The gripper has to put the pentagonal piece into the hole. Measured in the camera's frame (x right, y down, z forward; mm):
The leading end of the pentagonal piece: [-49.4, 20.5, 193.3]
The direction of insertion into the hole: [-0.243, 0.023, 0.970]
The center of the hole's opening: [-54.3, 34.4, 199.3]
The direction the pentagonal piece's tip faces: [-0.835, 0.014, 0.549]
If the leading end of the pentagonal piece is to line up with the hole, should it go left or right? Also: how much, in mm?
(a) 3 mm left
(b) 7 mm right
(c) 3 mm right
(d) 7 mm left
a
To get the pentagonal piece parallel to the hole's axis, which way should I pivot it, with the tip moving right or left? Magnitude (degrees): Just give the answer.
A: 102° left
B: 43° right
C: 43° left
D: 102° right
B
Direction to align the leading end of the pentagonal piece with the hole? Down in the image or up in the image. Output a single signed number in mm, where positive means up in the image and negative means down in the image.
-14
